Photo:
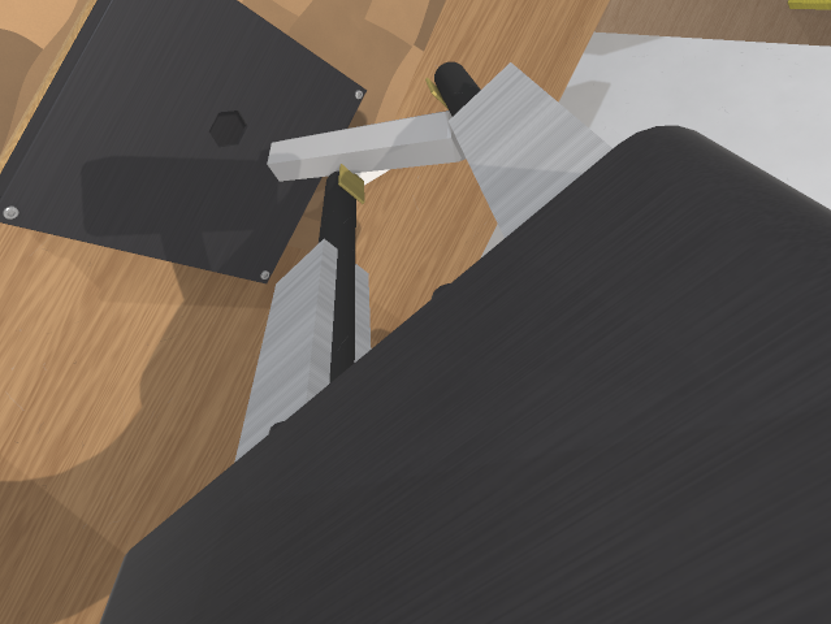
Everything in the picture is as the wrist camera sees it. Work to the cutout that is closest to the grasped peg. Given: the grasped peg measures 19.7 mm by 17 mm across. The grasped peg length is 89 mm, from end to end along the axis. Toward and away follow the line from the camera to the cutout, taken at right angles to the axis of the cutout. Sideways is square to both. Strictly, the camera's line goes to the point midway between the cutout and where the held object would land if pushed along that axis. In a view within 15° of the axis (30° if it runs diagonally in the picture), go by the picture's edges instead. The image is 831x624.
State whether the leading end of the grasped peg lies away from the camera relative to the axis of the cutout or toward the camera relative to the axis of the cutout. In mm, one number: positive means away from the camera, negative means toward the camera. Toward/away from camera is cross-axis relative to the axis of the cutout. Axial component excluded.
-1.0

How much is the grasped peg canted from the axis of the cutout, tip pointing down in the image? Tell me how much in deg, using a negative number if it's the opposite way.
26

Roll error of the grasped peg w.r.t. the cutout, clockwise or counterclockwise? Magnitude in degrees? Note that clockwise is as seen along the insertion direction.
0°

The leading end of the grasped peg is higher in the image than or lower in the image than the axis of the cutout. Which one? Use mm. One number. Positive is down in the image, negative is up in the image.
-0.2

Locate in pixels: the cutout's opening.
(228, 128)

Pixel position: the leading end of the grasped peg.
(282, 160)

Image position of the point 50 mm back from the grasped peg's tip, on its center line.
(371, 147)

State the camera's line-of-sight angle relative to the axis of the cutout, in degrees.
31°

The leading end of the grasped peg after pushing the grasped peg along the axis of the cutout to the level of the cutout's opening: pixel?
(227, 127)

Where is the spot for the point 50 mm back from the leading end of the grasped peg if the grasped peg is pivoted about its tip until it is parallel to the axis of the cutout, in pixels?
(352, 202)

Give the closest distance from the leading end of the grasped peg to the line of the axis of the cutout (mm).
1.0 mm

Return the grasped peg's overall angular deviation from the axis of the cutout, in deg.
26°
